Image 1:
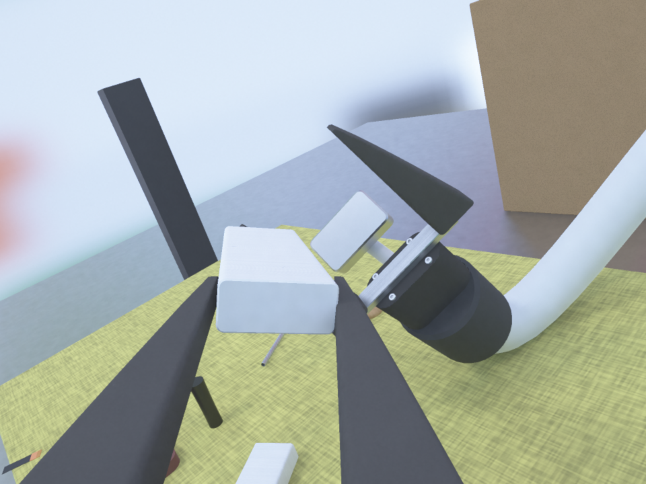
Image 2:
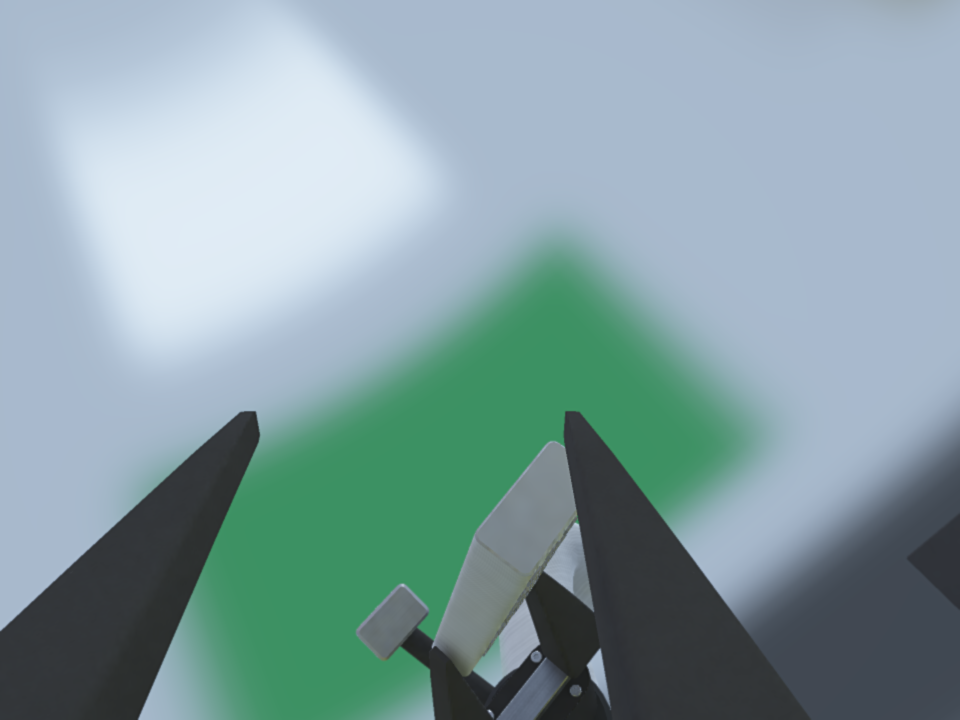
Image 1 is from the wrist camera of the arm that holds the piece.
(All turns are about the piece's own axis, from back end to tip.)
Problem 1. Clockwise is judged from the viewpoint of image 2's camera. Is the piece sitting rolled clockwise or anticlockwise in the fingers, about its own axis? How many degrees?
Anticlockwise, 5°

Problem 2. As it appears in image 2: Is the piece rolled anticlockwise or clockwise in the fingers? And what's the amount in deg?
Anticlockwise, 5°

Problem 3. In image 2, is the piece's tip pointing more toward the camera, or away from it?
Toward

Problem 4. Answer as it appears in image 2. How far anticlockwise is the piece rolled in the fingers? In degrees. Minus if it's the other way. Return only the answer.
5

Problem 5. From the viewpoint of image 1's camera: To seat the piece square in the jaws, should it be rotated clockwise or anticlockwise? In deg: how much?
Anticlockwise, 5°
